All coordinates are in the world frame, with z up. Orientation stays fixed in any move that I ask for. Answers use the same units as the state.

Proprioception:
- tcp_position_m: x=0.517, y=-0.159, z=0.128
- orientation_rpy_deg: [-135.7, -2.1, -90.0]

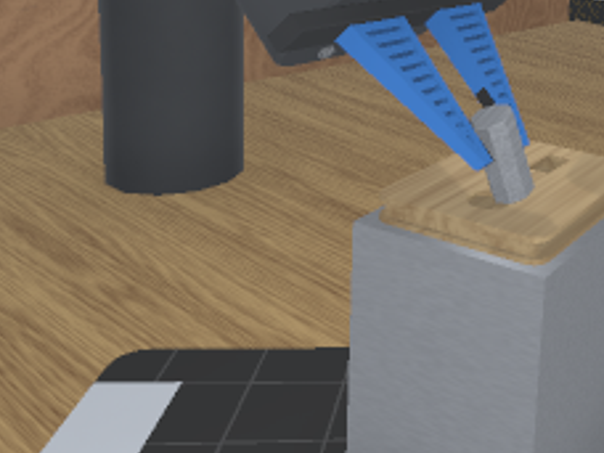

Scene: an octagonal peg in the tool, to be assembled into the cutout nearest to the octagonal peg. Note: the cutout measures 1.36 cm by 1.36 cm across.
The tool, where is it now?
x=0.517, y=-0.159, z=0.128
